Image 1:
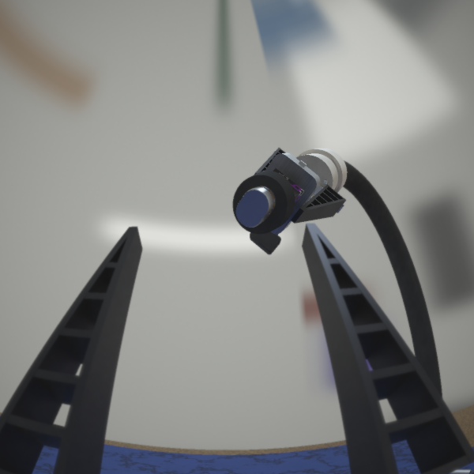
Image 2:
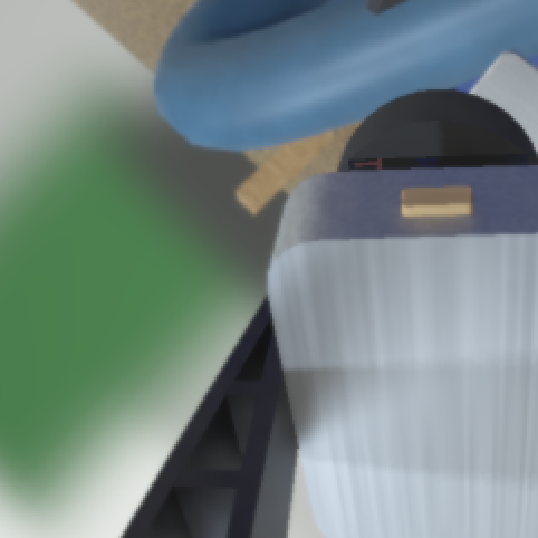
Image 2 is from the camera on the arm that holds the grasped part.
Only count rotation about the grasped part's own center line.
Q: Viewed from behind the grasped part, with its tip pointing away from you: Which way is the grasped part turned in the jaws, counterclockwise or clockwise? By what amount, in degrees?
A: Counterclockwise, 1°

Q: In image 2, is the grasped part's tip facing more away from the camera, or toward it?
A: Away
